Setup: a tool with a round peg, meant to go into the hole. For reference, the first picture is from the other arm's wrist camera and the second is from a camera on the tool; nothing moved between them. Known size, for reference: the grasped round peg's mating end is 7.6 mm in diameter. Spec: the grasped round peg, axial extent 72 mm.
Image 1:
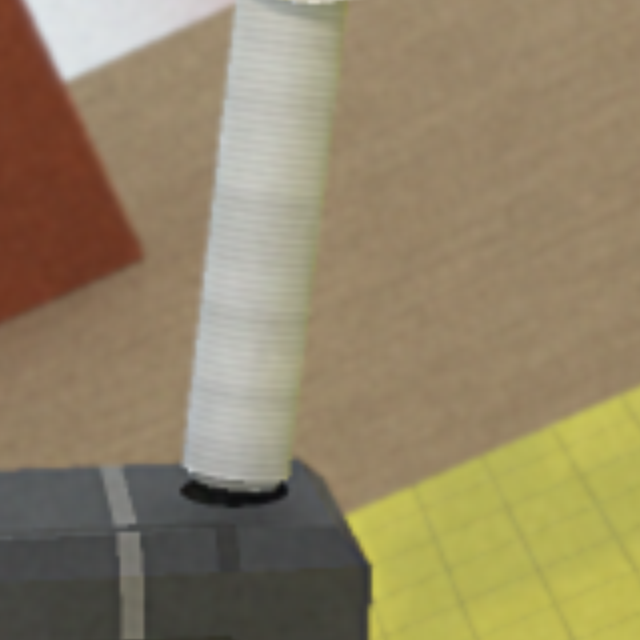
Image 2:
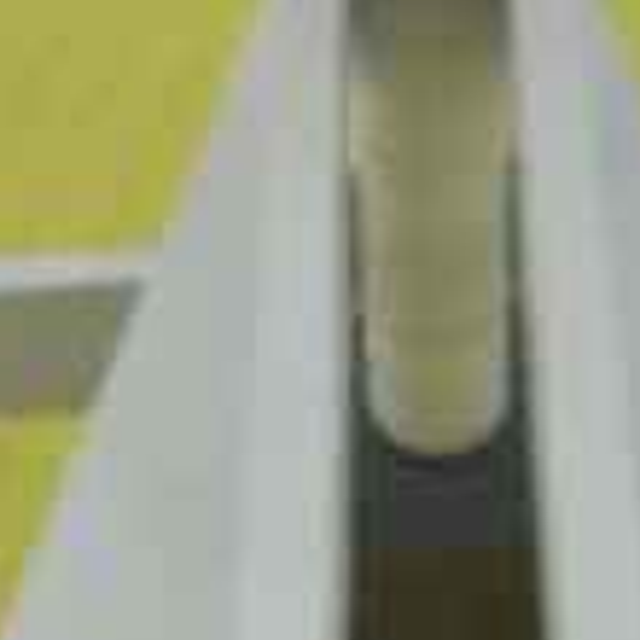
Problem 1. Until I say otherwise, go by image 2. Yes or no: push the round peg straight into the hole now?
No. Tilt the round peg's tail end 4° to the left and 8° away from the viewer, pivoting on its tip. Then push it straight in.
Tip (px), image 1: (234, 481)
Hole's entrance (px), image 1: (234, 490)
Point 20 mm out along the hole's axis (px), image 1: (233, 209)
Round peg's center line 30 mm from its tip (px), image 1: (286, 51)
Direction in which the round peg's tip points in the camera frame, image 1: [-0.12, 0.97, 0.22]
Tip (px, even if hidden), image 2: (438, 402)
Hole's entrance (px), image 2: (438, 409)
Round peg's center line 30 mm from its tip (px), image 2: (429, 71)
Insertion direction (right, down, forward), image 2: [0.08, 0.79, 0.60]
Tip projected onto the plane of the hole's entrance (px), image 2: (440, 409)
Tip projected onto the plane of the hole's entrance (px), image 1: (234, 490)
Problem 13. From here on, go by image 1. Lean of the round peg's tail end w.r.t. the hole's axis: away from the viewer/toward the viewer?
Away
